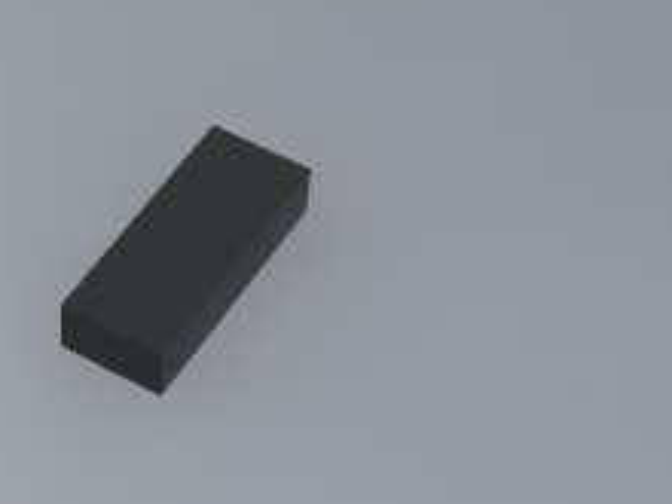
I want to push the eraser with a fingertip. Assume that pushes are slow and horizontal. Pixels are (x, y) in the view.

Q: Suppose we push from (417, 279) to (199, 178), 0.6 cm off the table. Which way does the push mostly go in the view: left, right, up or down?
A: left

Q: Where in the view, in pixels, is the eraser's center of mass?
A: (188, 256)

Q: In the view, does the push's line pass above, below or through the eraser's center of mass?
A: Above it

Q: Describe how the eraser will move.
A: It slides, and turns counterclockwise by about 45° (seen from above).
